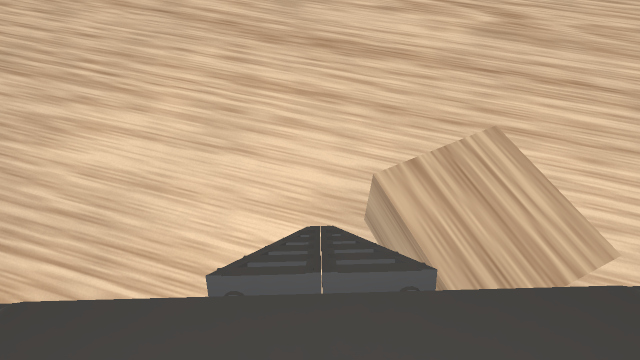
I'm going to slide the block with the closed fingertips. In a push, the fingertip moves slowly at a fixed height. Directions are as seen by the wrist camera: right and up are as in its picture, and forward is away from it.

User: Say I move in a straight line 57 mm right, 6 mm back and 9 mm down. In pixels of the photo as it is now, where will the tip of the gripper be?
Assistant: [499, 266]

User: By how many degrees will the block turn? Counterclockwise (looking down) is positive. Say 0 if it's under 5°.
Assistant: 33

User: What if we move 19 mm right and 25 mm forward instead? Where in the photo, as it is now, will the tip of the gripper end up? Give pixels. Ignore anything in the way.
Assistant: [367, 226]

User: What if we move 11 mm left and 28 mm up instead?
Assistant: [287, 151]

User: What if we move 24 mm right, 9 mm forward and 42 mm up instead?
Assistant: [386, 115]

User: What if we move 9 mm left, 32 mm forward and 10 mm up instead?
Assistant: [299, 200]

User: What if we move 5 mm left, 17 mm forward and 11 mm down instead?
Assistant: [307, 258]
